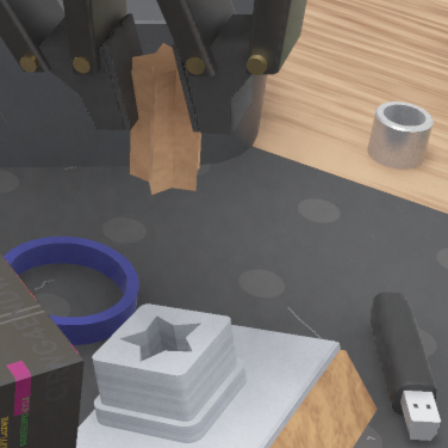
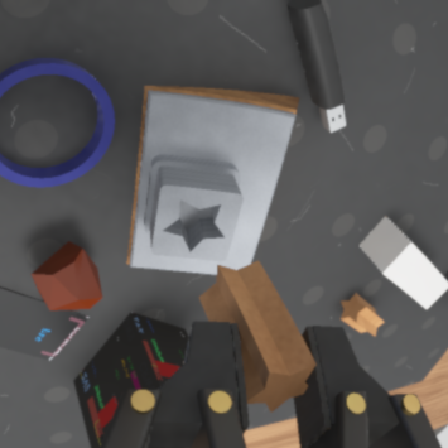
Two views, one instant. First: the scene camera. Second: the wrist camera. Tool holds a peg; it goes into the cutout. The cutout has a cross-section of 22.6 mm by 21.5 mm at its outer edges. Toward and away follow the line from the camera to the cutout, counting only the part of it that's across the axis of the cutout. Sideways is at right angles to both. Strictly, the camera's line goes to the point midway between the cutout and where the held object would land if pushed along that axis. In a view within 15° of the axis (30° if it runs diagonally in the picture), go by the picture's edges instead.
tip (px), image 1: (167, 176)
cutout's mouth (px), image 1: (161, 337)
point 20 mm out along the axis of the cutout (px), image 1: (150, 272)
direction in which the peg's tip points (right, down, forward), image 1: [-0.01, 0.87, 0.50]
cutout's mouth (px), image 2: (195, 225)
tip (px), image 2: (233, 285)
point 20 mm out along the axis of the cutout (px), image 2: (203, 261)
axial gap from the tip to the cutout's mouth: 42.5 mm
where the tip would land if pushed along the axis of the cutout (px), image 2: (210, 200)
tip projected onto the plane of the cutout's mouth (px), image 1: (190, 318)
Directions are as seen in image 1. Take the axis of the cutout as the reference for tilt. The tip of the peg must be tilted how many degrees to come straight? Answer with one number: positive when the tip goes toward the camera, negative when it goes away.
+7.2°
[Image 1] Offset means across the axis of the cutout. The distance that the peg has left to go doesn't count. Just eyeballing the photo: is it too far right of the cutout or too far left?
It's too far right.
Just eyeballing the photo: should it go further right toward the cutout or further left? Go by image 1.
It should go further left.
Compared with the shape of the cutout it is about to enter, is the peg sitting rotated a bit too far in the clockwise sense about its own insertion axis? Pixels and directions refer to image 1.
No
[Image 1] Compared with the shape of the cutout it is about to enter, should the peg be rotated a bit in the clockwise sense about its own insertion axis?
Yes
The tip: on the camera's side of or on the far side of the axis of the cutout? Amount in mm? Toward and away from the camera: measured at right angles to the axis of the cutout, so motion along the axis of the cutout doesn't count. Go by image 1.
far side, 7.2 mm
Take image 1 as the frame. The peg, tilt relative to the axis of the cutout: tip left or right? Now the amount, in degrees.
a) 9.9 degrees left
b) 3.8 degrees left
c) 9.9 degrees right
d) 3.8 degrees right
a
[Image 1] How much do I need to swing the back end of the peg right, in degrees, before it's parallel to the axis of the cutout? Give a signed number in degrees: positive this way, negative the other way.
-9.9
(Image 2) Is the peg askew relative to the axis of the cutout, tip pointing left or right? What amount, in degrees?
left, 11.1 degrees
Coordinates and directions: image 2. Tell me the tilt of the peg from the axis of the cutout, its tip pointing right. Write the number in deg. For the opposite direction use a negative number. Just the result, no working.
-11.1
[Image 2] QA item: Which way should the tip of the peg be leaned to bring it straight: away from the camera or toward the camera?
The tip should be leaned 5.1° away from the camera.
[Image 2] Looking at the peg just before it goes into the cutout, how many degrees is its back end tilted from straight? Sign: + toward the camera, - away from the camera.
-5.1°
